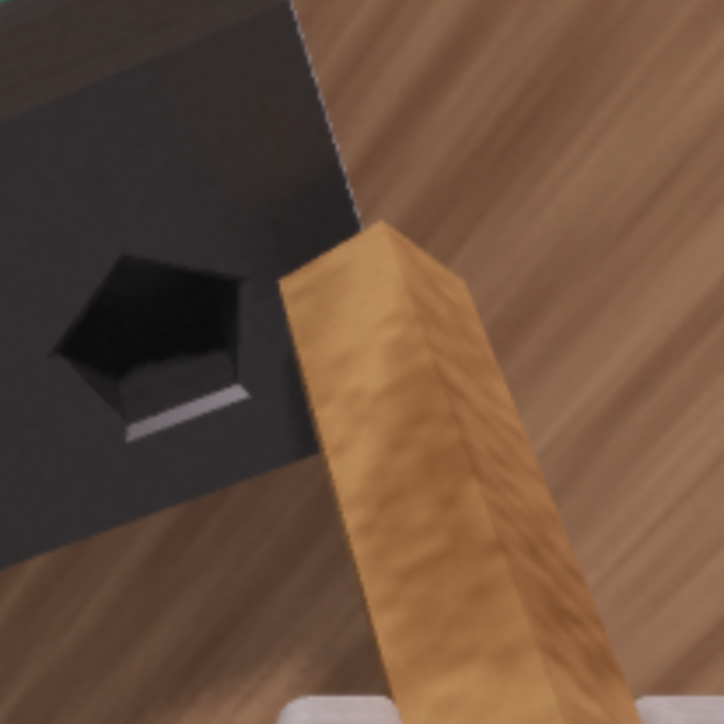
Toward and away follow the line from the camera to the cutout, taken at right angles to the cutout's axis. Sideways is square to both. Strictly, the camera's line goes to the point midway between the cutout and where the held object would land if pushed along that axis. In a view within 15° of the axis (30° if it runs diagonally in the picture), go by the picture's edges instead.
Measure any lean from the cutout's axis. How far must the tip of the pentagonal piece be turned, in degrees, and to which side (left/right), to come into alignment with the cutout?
2.3 degrees, left

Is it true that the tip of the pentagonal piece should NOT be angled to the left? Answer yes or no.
no

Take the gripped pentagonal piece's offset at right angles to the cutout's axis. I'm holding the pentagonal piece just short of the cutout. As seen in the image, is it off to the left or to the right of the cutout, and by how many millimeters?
To the right, 15.1 mm

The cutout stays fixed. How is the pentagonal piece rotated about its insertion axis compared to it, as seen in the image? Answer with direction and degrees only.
clockwise 23.4 degrees

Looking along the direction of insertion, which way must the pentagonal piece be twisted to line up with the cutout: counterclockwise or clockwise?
counterclockwise
